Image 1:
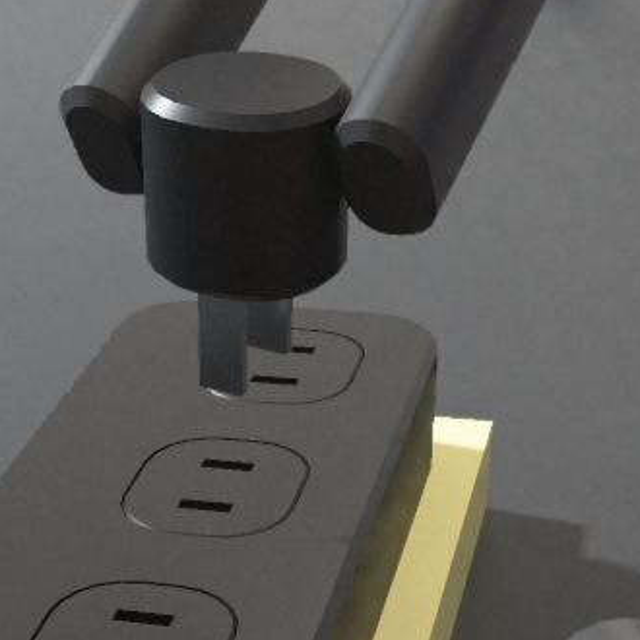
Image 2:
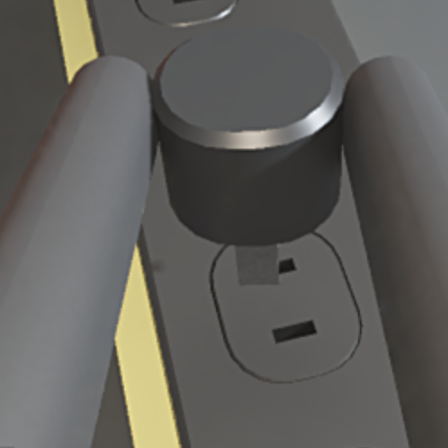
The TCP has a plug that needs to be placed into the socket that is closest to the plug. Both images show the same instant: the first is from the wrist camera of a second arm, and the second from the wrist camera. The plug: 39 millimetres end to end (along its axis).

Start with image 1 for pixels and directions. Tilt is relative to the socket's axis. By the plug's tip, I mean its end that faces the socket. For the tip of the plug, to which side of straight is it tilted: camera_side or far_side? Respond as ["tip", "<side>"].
["tip", "far_side"]

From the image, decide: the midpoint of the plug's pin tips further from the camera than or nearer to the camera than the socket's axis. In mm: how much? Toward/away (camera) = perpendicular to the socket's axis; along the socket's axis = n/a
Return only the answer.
Nearer, 1.7 mm

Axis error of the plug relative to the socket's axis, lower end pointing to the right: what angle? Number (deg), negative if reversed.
0

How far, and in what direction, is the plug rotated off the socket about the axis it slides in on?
15 degrees clockwise

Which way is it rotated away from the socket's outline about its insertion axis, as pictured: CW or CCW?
CW

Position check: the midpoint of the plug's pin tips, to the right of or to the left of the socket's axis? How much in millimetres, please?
Right, 4.3 mm

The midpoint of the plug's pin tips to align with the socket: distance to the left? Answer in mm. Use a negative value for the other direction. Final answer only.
4.3

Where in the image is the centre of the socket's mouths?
(216, 484)

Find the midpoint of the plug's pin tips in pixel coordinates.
(246, 369)

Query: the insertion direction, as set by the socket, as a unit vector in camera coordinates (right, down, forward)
[0.04, 0.84, 0.54]

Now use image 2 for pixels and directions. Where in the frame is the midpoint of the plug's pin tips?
(259, 248)

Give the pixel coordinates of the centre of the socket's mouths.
(284, 299)

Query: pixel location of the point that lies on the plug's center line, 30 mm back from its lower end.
(249, 121)

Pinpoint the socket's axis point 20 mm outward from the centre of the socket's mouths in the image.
(287, 238)

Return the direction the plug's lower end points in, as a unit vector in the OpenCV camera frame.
[0.05, 0.71, 0.70]

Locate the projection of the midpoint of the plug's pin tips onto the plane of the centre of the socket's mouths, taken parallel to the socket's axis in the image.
(258, 302)

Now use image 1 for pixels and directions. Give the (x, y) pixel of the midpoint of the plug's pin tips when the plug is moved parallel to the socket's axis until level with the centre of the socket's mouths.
(247, 489)

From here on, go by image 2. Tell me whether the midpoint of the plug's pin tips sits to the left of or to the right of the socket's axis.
Left

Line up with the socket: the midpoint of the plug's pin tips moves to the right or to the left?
Right
